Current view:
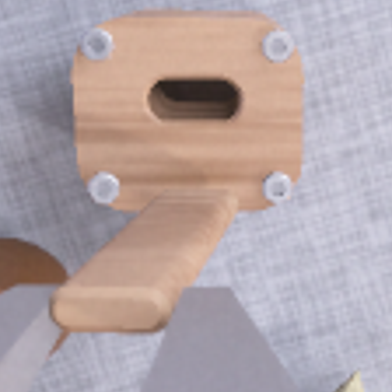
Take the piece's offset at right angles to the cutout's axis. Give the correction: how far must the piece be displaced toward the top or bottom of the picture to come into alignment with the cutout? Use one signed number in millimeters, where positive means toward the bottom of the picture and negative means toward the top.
-21.0 mm
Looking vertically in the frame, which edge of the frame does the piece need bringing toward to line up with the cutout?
The top edge
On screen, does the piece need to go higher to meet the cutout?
Yes
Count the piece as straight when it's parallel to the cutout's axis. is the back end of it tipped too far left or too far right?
left
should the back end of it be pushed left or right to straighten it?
right
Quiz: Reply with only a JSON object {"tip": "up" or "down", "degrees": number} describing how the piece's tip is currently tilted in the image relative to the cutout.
{"tip": "down", "degrees": 1.5}
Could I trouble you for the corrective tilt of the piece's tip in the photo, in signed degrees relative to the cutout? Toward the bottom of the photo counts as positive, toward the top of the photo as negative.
-1.5°
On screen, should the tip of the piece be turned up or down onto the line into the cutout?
up
